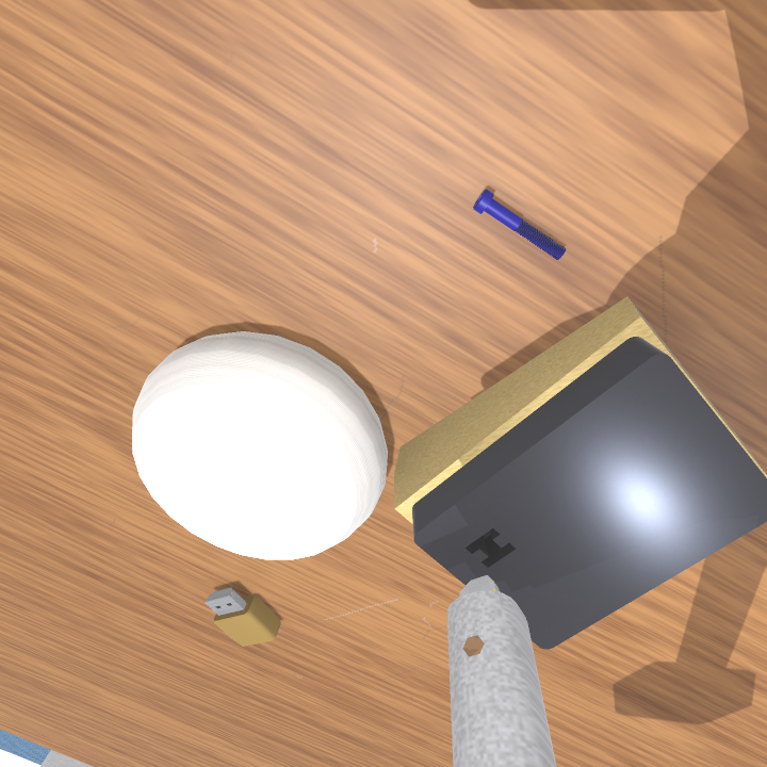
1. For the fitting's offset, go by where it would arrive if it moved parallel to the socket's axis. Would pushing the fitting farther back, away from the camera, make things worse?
Yes
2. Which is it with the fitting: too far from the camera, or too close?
Too far from the camera, 3 mm.
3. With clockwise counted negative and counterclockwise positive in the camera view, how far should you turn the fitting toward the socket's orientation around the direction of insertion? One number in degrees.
+14°
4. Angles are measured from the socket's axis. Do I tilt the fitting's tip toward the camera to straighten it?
No.
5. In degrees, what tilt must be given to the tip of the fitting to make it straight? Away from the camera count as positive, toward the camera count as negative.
+3°
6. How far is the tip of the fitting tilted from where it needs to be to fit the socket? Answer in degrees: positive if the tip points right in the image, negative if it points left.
+5°
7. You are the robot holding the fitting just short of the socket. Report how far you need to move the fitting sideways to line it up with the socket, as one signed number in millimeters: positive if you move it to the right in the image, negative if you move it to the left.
+3 mm
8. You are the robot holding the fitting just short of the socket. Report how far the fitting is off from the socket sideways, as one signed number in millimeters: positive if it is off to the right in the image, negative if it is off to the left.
-3 mm
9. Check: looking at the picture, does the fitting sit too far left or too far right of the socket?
Too far left
